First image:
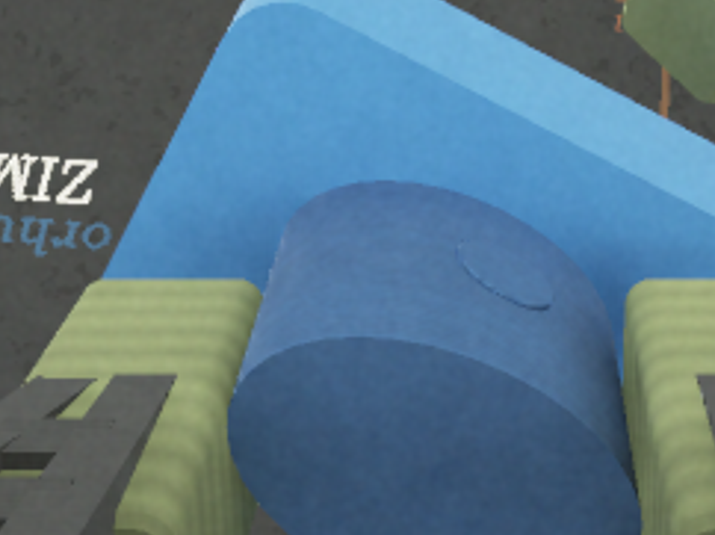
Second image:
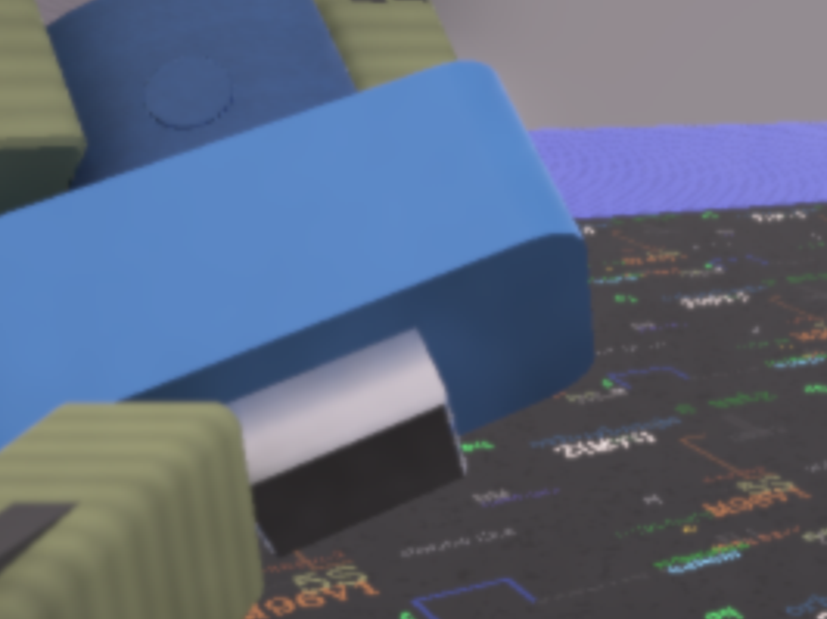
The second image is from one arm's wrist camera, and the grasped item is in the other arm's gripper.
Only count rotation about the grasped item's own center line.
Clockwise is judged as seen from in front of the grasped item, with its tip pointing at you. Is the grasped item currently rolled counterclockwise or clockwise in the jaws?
counterclockwise

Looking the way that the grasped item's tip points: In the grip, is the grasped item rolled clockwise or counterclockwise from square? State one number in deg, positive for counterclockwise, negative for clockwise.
-29

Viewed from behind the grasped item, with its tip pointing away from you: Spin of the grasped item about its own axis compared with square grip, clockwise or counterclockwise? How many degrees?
clockwise, 29 deg

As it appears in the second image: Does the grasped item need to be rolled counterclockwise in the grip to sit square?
no
